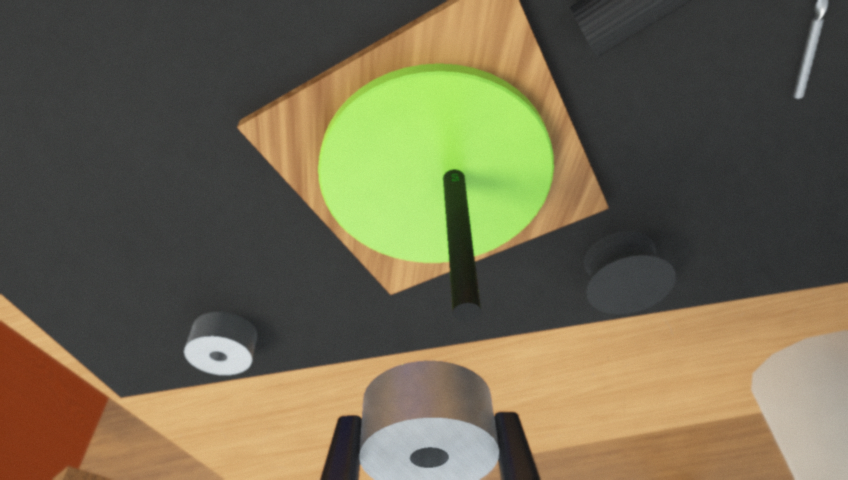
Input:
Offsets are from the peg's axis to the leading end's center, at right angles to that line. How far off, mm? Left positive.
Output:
11.3 mm
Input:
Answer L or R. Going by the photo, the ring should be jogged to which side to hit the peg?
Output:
R
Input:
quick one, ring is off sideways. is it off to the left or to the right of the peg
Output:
to the left
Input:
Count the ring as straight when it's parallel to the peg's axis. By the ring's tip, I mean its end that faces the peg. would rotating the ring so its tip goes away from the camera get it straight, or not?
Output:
no
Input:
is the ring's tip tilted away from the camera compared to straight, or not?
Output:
yes
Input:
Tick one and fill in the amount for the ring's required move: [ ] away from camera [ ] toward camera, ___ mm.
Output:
Away from camera, 3.1 mm
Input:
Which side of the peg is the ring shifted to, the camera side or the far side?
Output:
The camera side, 3.1 mm.
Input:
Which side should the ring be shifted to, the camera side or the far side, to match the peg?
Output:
The far side, 3.1 mm.
